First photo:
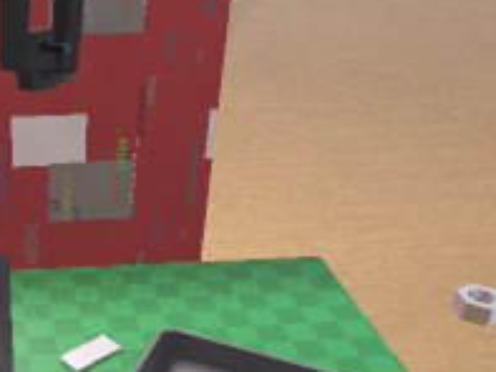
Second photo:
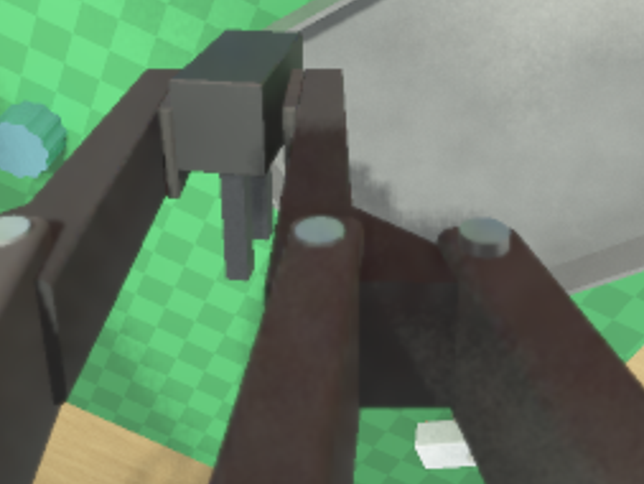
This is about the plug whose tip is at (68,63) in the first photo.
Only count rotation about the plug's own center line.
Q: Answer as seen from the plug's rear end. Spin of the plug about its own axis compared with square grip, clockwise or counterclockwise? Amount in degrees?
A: clockwise, 9°
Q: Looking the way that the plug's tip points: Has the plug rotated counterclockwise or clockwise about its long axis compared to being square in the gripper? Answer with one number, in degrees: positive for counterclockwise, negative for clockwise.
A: -9
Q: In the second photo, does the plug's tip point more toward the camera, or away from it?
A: away
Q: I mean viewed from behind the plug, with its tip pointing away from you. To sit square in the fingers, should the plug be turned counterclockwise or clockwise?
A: counterclockwise
